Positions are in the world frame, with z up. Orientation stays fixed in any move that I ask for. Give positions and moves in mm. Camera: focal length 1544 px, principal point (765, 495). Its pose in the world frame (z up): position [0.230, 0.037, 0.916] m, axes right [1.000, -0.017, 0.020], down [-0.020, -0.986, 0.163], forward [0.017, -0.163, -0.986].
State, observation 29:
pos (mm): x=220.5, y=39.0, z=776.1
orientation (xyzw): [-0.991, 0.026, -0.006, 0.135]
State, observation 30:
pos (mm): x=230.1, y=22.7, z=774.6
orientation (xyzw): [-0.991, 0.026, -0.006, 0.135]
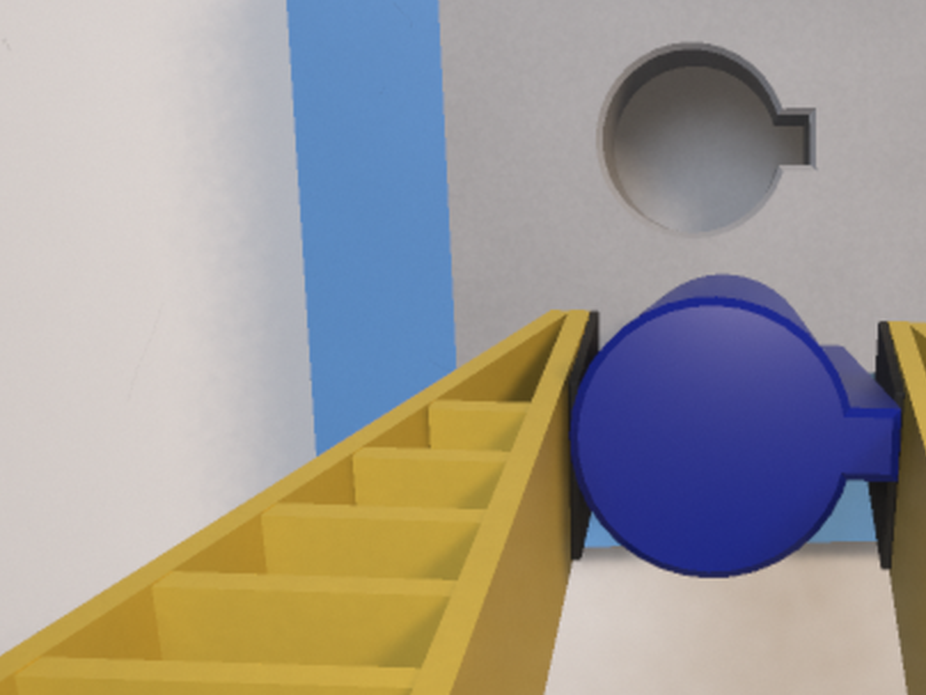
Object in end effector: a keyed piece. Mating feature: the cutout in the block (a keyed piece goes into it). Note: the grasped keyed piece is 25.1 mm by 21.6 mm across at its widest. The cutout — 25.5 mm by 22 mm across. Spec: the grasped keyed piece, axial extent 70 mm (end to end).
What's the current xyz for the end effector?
x=230.1, y=22.7, z=774.6
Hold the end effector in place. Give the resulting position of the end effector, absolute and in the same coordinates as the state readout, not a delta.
x=230.1, y=22.7, z=774.6
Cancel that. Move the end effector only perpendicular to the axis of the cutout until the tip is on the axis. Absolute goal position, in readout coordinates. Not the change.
x=226.8, y=49.5, z=774.6
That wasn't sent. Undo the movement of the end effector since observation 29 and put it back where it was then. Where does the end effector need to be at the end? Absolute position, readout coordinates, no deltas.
x=220.5, y=39.0, z=776.1
